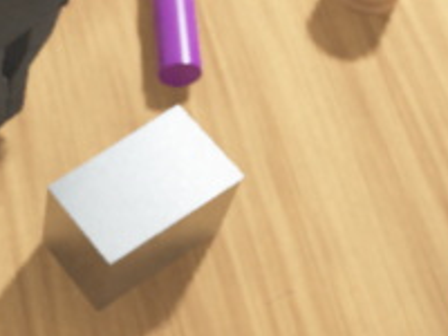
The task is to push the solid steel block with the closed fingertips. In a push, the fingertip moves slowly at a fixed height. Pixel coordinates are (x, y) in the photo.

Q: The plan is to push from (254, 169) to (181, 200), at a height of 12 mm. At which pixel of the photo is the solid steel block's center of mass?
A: (137, 210)

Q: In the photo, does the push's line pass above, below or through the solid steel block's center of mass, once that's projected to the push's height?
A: Through it

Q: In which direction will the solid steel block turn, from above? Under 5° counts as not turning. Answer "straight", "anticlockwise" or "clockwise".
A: straight
